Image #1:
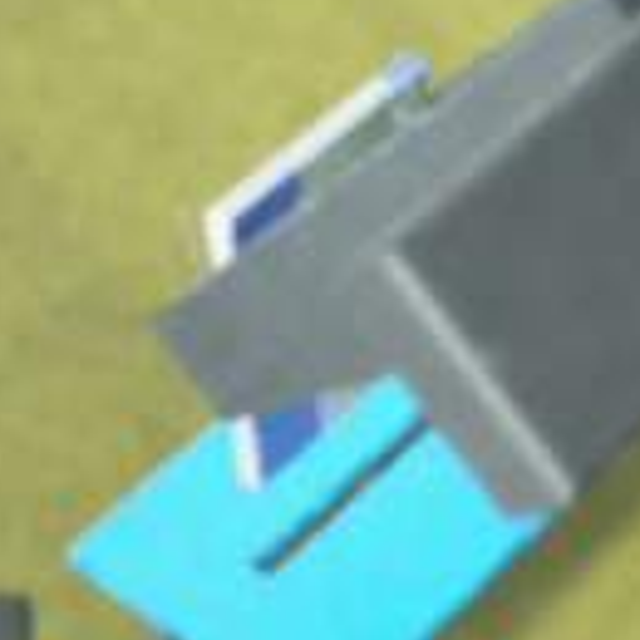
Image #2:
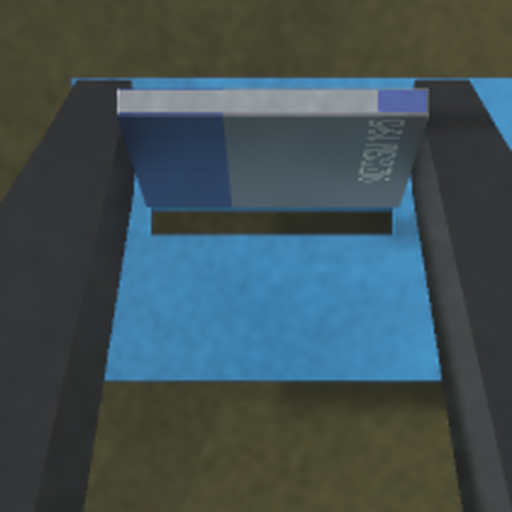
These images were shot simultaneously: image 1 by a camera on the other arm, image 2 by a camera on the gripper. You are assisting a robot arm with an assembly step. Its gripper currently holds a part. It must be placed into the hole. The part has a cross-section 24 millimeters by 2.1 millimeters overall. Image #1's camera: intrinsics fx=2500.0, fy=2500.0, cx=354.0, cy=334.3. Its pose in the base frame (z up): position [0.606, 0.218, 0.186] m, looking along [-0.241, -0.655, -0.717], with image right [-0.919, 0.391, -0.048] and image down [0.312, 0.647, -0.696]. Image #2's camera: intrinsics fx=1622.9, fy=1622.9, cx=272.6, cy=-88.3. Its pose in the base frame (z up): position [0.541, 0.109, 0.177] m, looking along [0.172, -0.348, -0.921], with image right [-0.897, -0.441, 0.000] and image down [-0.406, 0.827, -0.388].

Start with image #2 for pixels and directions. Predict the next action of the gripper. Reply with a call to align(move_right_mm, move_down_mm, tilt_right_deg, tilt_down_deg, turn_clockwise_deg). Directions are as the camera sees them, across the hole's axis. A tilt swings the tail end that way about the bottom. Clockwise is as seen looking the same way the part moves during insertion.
align(0.0, 0.0, 0, 0, 0)

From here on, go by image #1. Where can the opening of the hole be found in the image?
(348, 489)

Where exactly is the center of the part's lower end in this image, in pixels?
(341, 407)

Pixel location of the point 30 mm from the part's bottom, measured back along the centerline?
(322, 152)

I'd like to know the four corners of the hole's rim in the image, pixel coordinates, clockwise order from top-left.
(246, 565), (422, 404), (445, 418), (269, 580)

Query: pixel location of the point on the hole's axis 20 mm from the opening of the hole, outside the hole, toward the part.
(336, 337)

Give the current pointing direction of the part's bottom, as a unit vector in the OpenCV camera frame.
[0.05, 0.70, 0.72]

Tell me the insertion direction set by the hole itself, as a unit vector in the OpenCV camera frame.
[0.05, 0.70, 0.72]

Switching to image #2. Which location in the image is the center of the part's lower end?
(273, 196)

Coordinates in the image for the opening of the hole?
(273, 221)

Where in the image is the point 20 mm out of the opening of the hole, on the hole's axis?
(273, 174)

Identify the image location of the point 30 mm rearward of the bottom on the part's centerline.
(273, 108)

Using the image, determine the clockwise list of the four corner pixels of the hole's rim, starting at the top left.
(151, 207), (394, 207), (395, 235), (150, 235)

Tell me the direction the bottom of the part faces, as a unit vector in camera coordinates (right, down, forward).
[0.00, 0.39, 0.92]

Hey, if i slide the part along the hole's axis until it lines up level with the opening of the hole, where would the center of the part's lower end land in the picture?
(273, 221)

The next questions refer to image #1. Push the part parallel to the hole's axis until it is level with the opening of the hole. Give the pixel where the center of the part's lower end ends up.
(348, 489)
